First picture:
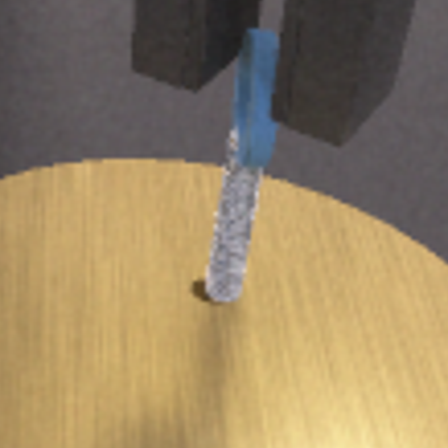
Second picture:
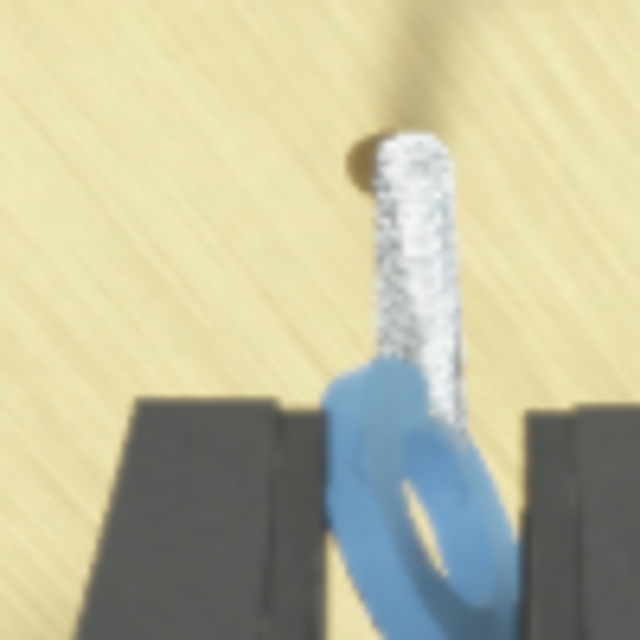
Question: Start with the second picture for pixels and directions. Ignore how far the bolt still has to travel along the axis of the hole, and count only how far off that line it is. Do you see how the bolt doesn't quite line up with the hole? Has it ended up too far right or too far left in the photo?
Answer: It's ended up too far right.
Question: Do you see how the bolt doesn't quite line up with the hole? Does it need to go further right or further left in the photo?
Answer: It needs to go further left.
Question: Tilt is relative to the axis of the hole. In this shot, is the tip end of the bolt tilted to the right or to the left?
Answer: It's tilted to the left.
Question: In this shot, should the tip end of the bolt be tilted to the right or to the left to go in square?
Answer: It should be tilted to the right.
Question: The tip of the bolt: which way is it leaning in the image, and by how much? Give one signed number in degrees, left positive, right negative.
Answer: 2°
